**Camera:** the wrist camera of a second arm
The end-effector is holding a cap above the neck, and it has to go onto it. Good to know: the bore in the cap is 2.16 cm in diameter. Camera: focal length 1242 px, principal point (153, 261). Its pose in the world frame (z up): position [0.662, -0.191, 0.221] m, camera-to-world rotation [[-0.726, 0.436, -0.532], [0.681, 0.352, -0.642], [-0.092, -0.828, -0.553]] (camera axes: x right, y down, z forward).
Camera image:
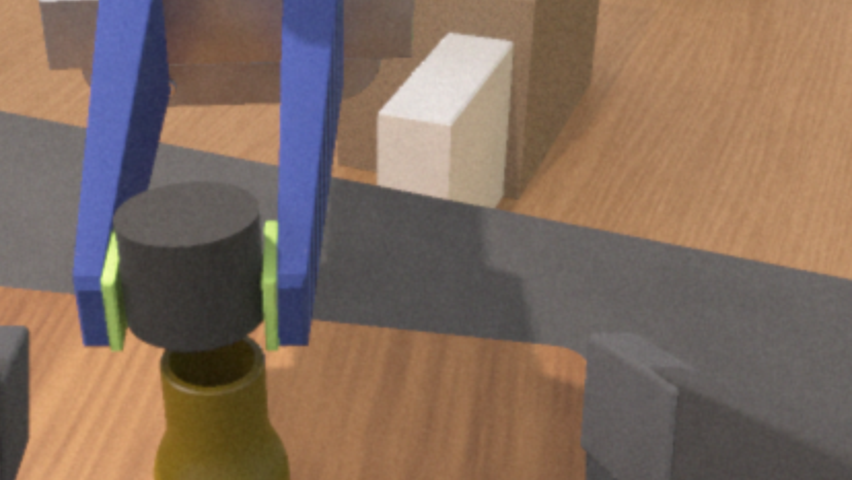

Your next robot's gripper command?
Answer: Swing the cap's top 6° to the near side, pivoting on its bottom. Shift the cap 2.1 mm right. Then push it straight on.
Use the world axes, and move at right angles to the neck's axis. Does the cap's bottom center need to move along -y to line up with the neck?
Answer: no
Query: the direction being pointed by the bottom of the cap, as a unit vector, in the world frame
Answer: [0.06, 0.09, -0.99]
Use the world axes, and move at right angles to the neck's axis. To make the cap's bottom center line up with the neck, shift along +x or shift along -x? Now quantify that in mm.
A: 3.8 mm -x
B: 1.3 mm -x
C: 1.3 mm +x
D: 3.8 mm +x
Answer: B
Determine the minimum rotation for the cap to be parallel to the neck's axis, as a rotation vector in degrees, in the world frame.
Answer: [-5, 3, 0]
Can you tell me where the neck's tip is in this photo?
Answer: (212, 359)
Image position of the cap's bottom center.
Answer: (196, 314)
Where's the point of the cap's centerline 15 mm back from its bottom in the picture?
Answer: (189, 243)
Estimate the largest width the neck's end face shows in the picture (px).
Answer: 102 px
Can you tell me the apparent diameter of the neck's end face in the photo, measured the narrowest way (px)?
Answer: 63 px
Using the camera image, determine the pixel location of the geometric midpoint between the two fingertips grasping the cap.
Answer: (190, 317)
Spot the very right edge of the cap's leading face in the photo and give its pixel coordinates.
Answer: (267, 307)
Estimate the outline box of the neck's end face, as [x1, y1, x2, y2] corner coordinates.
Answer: [161, 328, 262, 392]
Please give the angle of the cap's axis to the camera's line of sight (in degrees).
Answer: 60°
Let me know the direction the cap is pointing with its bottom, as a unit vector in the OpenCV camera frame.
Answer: [0.11, 0.88, 0.46]
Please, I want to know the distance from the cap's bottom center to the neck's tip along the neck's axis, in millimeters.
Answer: 10.5 mm
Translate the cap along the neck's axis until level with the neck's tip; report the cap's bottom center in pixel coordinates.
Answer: (200, 358)
